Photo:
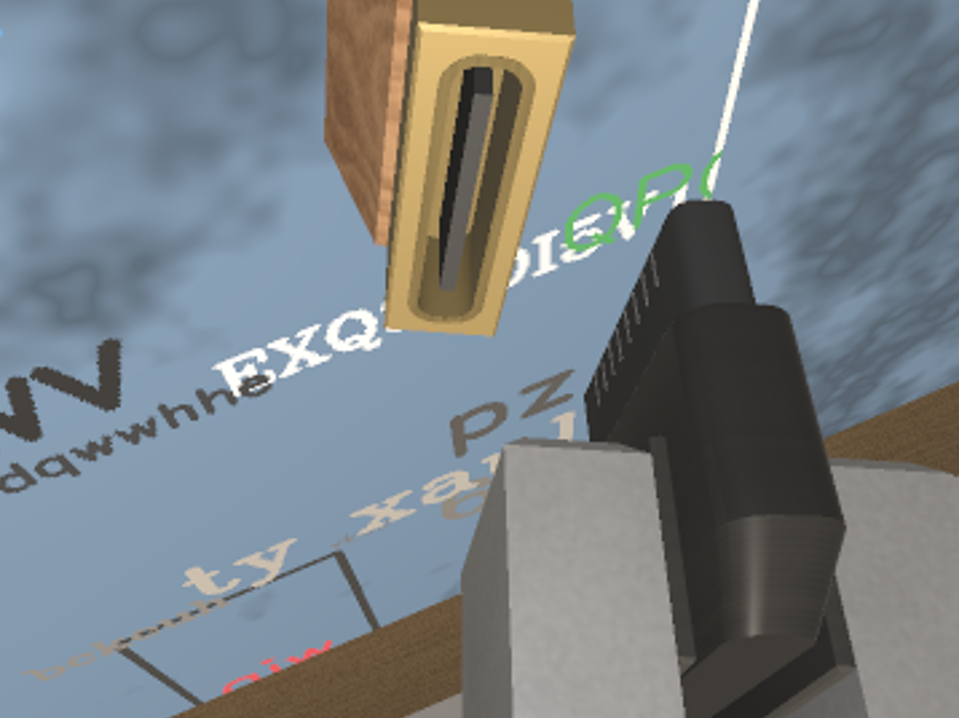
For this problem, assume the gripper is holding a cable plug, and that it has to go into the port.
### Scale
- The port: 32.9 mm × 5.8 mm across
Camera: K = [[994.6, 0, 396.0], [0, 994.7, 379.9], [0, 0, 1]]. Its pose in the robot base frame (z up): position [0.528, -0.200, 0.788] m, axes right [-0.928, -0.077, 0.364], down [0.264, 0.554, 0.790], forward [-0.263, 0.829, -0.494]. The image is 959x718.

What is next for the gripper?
Tilt the cable plug's back end 2 degrees to the near side, pivoting on its leading end. Move the cable plug 16.3 mm left and 8.6 mm to the near side. Then push it straight in.

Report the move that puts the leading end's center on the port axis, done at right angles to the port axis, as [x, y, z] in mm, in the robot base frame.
[16.5, -4.2, -7.1]

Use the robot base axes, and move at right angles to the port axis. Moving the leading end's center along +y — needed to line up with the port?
No

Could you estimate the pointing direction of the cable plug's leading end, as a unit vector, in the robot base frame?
[-0.35, -0.03, -0.93]

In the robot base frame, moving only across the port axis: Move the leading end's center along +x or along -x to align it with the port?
+x
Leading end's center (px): (648, 315)
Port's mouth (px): (463, 210)
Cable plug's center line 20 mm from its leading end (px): (682, 511)
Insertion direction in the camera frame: [0.03, -0.83, 0.56]
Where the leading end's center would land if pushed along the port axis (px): (639, 253)
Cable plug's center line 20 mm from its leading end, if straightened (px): (675, 507)
